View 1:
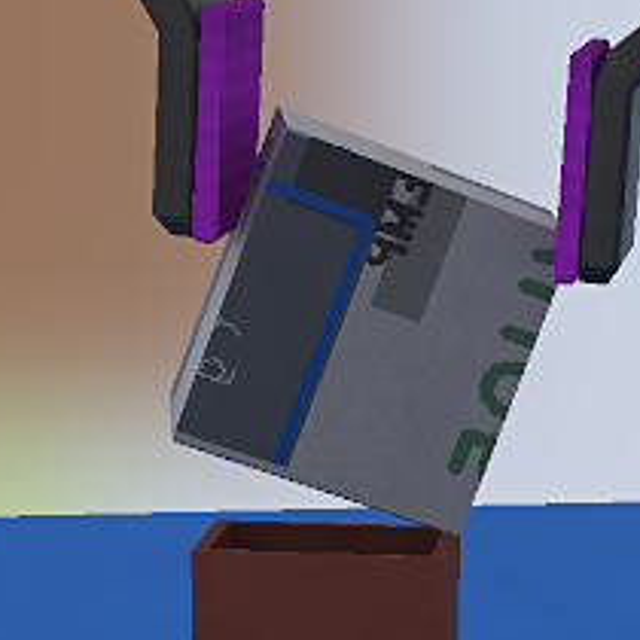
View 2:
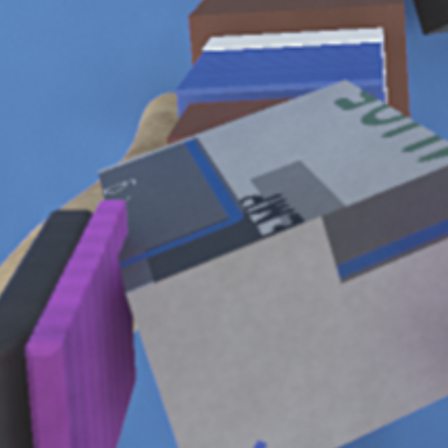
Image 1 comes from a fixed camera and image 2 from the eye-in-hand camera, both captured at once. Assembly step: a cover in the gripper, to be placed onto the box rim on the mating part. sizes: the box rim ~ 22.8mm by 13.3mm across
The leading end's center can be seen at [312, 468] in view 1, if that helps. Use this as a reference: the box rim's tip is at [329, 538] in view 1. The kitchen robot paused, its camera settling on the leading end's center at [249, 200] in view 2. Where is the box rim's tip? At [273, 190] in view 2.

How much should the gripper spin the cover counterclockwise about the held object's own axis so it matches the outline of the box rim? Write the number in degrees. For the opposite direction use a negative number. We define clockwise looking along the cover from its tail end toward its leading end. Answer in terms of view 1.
-12
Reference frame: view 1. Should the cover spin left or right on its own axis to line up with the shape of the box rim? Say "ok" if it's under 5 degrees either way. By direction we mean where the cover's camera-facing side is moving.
Left
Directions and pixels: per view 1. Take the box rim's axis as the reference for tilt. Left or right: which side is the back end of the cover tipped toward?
Right
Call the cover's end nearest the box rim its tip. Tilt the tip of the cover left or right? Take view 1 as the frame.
Right
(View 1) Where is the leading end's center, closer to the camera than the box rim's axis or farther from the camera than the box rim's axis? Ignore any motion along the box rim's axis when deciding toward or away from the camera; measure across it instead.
Farther
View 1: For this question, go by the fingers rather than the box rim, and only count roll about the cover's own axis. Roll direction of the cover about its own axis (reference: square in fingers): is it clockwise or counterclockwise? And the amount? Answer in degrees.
15 degrees counterclockwise
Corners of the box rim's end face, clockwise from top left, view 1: [216, 519], [459, 527], [445, 558], [190, 551]
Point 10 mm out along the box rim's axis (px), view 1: [327, 434]
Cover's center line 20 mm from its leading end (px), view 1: [386, 272]
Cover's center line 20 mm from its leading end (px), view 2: [301, 275]
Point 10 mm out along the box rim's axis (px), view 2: [263, 228]
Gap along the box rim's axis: 6.4 mm
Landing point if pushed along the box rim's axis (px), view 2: [256, 177]
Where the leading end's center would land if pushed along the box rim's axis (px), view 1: [312, 534]
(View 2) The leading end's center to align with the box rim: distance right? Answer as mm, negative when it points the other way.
2.1
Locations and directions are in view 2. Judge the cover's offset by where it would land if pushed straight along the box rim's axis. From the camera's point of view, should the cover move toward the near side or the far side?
Toward the far side.
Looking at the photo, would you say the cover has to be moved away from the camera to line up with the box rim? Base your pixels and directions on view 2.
Yes
